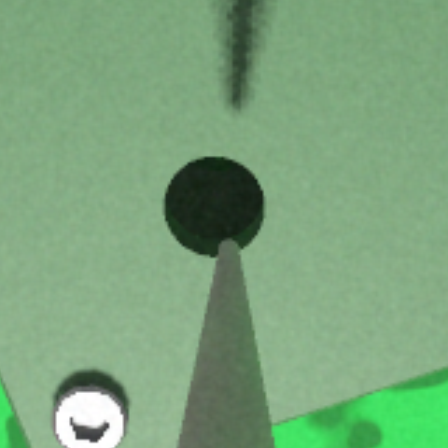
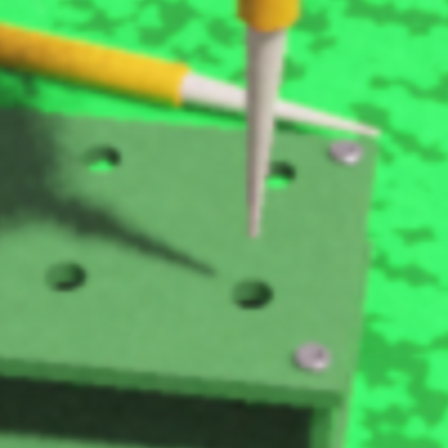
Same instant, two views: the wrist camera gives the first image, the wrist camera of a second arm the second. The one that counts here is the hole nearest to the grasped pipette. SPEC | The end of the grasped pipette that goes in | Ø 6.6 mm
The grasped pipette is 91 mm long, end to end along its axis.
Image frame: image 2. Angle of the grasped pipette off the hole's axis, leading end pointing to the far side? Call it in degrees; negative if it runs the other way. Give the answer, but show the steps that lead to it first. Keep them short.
If it were straight, the grasped pipette would be seen about 48° from end-on
It's seen about 47° from end-on
Its back end leans 48 - 47 = 1° to the near side, so its leading end points to the far side
So: 1
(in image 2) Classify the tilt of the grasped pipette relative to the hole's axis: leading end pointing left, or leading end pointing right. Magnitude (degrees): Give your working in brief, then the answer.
Leading end at (252, 235)
30 mm back along its center line: (261, 89)
If it were straight, that would be at (253, 86)
The difference has a component of 8.3 px right
At about 6.66 px/mm, that's 8.3 / 6.66 = 1.2 mm
Its back end leans asin(1.2 / 30) = 2° that way, so its leading end points left
So: left, 2 degrees
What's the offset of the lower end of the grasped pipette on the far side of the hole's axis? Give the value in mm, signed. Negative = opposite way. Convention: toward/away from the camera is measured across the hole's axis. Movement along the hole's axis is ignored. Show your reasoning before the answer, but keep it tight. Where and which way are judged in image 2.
Image 2: leading end at (252, 235), hole at (251, 294)
Image 1: leading end at (228, 248), hole at (214, 207)
Let g be the gap along the axis, d the offset away from image 2's camera, and s the offset to the right in image 2
s ≈ 0.1 mm
In image 2 it looks 9.5 mm out along the axis: 0.73 g + 0.69 d = 9.5
In image 1 it looks 1.1 mm across the axis (right is positive): 0.87 d + 0.49 s = 1.1
Solving: g = 11.9 mm, d = 1.2 mm
So: 1.2
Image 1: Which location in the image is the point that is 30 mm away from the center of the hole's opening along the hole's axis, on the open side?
(209, 343)
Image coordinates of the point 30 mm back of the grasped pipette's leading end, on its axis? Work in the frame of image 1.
(226, 429)
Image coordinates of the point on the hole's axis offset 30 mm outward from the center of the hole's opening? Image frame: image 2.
(252, 153)
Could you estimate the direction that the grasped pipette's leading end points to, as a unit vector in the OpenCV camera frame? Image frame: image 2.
[-0.04, 0.70, 0.71]
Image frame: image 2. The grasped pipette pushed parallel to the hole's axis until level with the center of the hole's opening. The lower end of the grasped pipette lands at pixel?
(252, 289)
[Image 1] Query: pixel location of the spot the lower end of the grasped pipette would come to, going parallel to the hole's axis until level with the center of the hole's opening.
(229, 200)
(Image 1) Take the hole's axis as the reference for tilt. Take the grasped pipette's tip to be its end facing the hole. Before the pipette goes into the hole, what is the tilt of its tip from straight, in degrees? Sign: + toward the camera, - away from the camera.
+3°
